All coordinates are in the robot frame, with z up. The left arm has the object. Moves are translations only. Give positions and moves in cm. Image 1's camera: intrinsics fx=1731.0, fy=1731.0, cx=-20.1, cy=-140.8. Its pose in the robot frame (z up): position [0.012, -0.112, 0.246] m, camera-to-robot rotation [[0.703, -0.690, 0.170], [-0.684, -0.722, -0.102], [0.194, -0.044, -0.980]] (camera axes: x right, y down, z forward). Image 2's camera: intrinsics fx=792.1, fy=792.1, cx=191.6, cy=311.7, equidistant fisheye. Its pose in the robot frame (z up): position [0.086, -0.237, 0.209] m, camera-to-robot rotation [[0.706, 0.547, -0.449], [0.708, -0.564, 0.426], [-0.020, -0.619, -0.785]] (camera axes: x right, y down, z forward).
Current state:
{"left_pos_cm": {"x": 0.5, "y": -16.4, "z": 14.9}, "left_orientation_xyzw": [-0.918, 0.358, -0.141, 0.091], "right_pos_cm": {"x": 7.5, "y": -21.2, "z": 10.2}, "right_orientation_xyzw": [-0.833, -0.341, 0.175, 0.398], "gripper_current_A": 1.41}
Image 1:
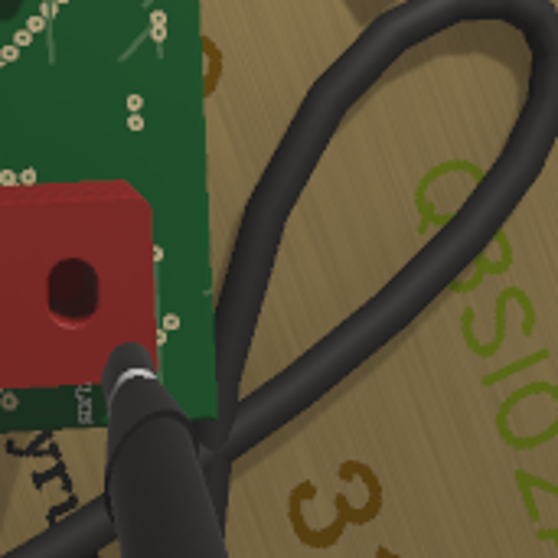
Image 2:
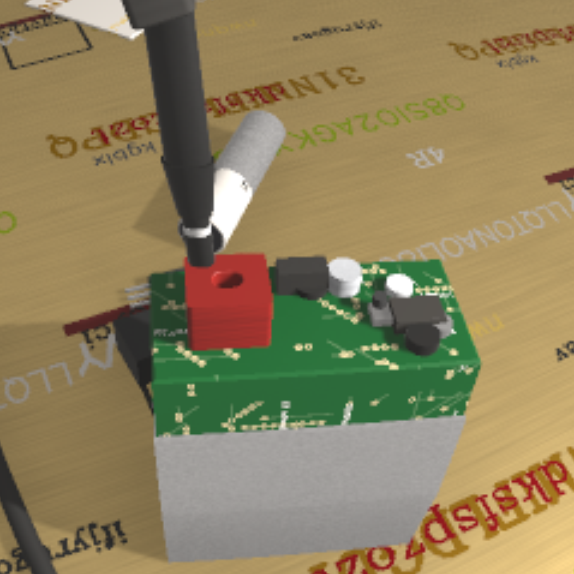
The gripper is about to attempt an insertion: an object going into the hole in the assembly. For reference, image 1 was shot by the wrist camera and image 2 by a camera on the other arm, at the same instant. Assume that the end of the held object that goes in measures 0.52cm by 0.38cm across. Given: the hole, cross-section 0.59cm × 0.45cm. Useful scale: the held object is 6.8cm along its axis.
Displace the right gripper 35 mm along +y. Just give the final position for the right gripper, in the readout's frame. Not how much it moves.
{"x": 7.5, "y": -17.7, "z": 10.2}

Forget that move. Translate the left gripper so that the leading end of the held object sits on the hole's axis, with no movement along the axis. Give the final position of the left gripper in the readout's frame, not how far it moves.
{"x": 0.6, "y": -15.8, "z": 14.9}
